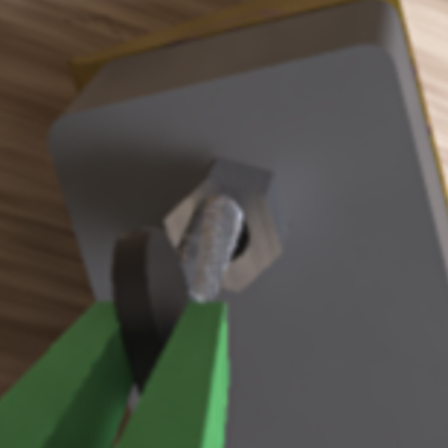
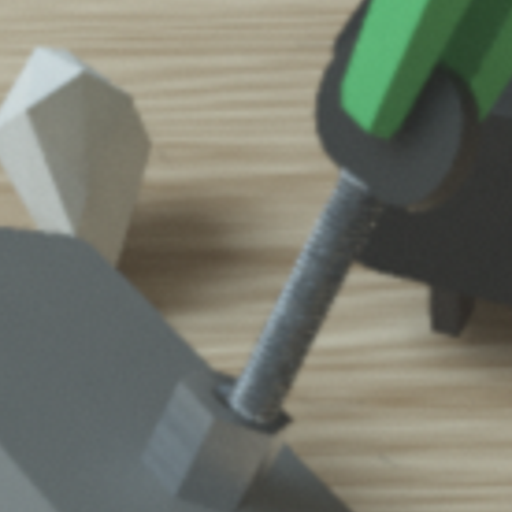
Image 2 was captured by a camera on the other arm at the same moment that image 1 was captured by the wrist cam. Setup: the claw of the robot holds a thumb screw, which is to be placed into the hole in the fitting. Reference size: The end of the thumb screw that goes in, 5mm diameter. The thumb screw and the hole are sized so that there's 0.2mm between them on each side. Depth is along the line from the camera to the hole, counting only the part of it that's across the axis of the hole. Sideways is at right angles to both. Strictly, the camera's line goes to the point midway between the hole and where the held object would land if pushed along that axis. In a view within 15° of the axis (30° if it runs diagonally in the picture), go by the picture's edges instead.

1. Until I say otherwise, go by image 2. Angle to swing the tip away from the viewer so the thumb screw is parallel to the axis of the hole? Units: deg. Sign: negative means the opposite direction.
3
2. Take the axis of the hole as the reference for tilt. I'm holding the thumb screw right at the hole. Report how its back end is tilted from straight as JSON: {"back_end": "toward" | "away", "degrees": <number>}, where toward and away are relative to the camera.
{"back_end": "away", "degrees": 3}
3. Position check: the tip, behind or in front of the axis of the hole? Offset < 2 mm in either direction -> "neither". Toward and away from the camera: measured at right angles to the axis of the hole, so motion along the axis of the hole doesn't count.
neither
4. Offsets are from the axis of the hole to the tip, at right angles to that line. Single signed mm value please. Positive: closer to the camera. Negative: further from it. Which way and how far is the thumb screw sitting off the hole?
1
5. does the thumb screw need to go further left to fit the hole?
yes
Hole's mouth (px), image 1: [223, 236]
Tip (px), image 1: [217, 218]
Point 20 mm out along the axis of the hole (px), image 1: [198, 303]
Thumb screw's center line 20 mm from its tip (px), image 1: [186, 292]
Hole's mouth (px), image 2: [238, 400]
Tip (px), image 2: [251, 409]
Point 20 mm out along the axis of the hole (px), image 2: [328, 222]
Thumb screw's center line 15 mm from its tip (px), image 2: [319, 273]
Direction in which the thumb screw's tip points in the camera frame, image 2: [-0.46, 0.85, 0.25]
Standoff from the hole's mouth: 0 mm
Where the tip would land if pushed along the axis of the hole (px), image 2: [249, 413]
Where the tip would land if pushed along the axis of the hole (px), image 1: [218, 217]
